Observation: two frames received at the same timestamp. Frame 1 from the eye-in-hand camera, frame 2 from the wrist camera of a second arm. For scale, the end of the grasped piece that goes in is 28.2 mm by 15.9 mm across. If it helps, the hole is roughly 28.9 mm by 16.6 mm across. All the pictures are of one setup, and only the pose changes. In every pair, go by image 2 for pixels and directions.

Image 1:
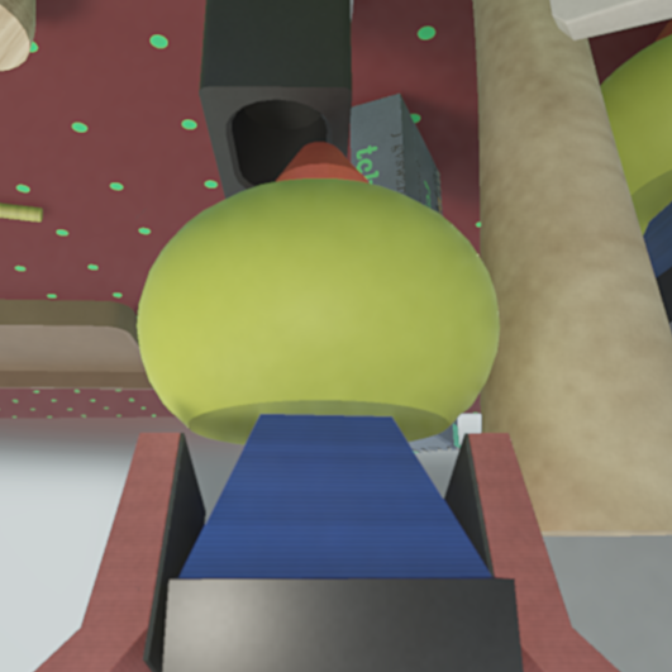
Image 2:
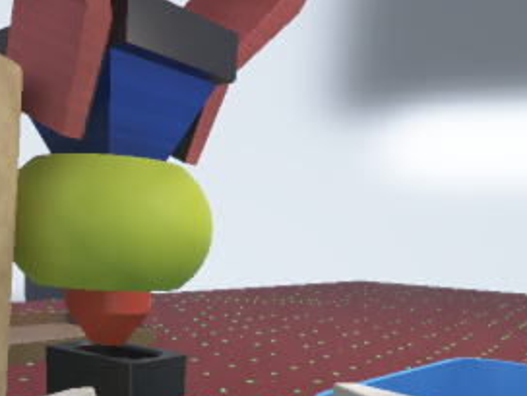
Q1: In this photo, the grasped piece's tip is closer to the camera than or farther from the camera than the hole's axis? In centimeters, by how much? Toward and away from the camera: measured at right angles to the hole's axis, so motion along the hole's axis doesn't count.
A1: closer, 0.7 cm
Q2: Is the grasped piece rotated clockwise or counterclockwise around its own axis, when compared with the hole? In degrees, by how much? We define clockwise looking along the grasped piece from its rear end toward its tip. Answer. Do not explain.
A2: clockwise, 6°
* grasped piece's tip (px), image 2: (106, 342)

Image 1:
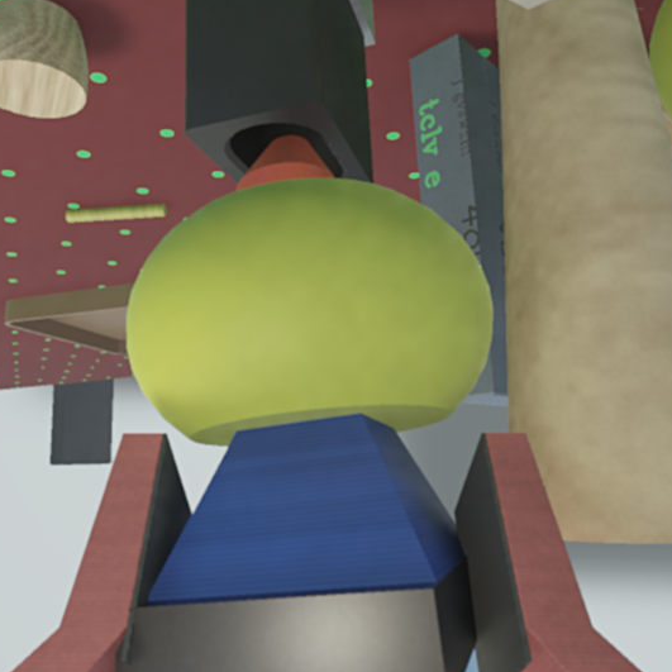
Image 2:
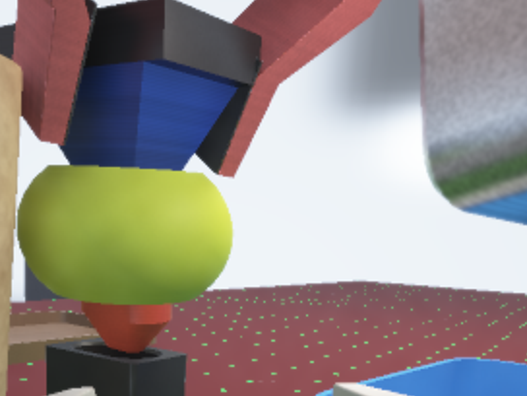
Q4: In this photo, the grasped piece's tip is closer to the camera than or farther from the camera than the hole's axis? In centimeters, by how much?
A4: closer, 0.8 cm
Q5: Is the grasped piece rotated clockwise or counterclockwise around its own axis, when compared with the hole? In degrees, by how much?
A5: clockwise, 1°
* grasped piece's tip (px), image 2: (125, 347)

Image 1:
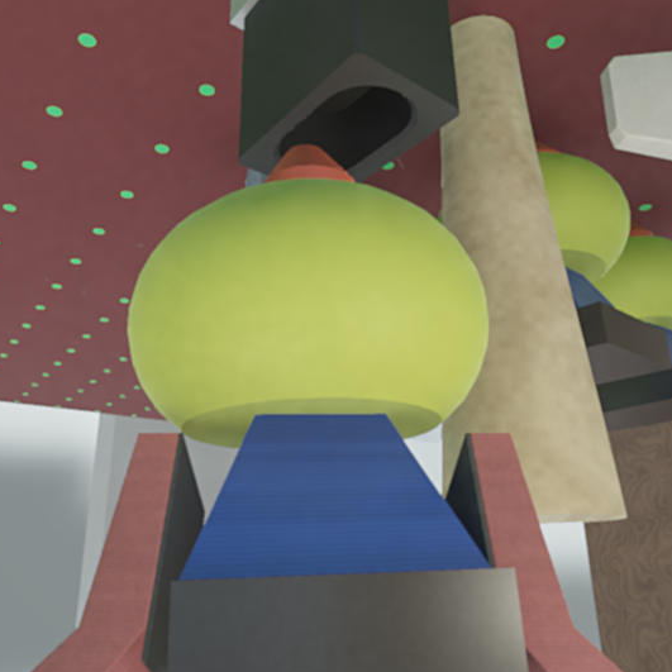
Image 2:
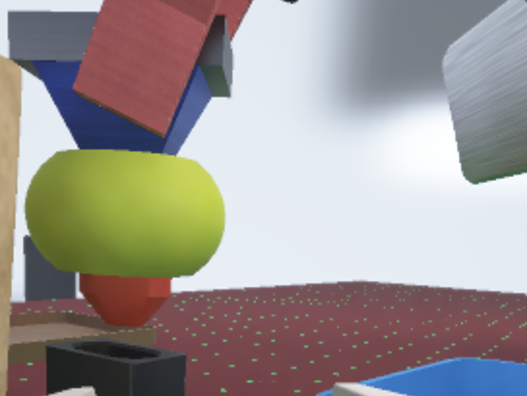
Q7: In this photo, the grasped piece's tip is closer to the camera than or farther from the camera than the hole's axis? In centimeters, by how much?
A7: farther, 0.7 cm
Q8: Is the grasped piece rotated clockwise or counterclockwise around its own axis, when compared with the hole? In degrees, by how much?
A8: counterclockwise, 30°
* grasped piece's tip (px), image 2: (124, 324)

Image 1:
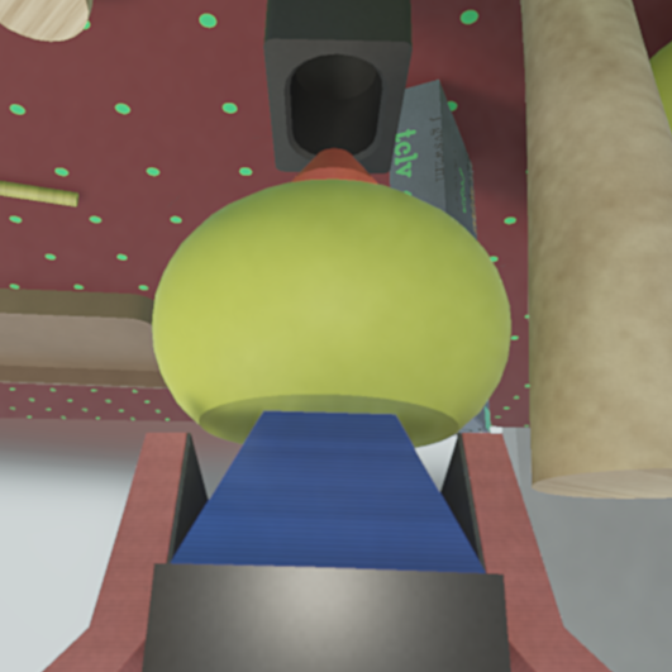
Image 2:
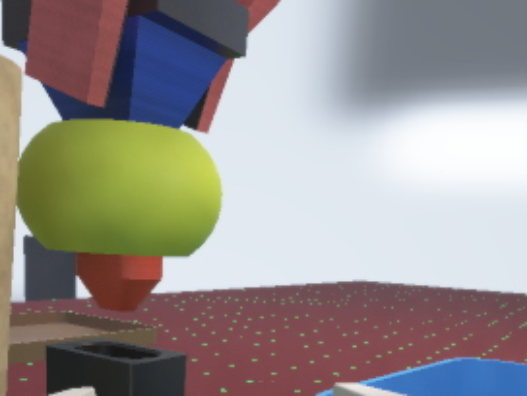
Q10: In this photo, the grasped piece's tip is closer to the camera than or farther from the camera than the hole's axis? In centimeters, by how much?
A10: 0.0 cm
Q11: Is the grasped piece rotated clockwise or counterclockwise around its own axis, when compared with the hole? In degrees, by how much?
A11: 0°
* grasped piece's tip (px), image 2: (117, 309)

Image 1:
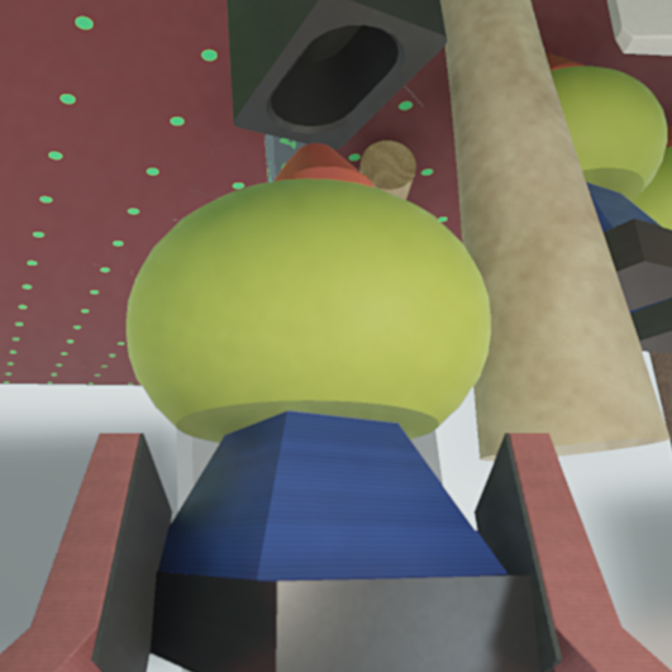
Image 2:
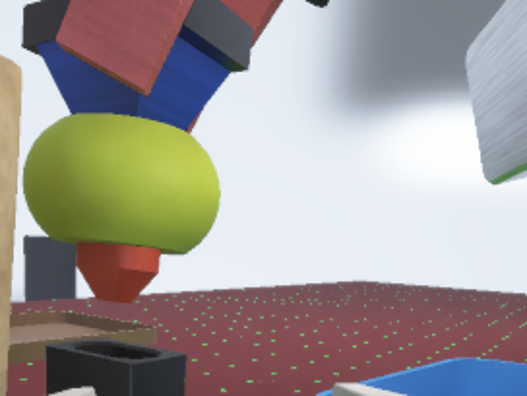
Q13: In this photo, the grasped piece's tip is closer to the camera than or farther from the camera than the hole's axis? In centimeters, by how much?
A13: farther, 0.6 cm
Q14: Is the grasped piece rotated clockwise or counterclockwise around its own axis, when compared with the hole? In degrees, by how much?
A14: 0°
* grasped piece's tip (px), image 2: (113, 301)
